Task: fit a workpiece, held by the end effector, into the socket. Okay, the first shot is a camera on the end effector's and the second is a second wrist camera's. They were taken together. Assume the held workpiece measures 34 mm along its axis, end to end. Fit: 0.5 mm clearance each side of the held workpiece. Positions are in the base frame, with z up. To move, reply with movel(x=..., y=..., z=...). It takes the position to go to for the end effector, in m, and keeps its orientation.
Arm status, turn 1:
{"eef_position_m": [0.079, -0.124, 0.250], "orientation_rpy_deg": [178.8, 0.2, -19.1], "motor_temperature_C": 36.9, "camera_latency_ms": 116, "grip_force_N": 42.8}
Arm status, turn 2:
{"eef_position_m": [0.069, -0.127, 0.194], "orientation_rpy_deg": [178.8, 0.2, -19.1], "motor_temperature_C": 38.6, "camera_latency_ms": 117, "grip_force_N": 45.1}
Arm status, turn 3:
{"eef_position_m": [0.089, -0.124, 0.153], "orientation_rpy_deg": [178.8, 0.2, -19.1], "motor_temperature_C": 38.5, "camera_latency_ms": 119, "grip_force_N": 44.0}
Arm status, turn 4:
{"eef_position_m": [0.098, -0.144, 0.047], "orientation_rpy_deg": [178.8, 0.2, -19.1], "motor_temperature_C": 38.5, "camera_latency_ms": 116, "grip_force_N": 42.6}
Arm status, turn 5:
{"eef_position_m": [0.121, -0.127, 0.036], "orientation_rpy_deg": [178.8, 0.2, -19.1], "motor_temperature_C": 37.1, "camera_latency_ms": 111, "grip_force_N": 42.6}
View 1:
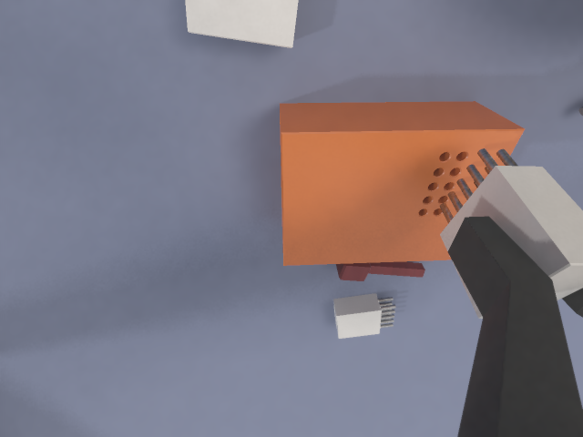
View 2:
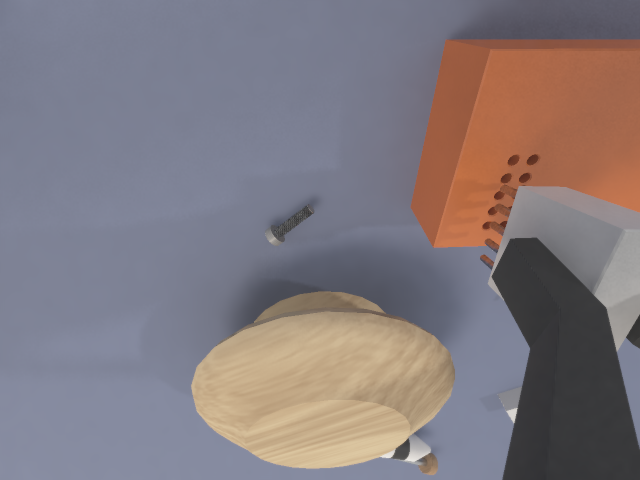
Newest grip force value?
42.6 N

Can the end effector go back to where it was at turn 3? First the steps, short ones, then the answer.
Now at [0.121, -0.127, 0.036]
Move by [-0.032, 0.003, 0.117]
x: 0.121 - 0.032 = 0.089
y: -0.127 + 0.003 = -0.124
z: 0.036 + 0.117 = 0.153
=> movel(x=0.089, y=-0.124, z=0.153)

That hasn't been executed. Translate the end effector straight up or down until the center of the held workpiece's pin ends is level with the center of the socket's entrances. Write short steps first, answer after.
Now at [0.121, -0.127, 0.036]
Move by [0.000, 0.000, -0.006]
x: 0.121 + 0.000 = 0.121
y: -0.127 + 0.000 = -0.127
z: 0.036 - 0.006 = 0.030
=> movel(x=0.121, y=-0.127, z=0.030)
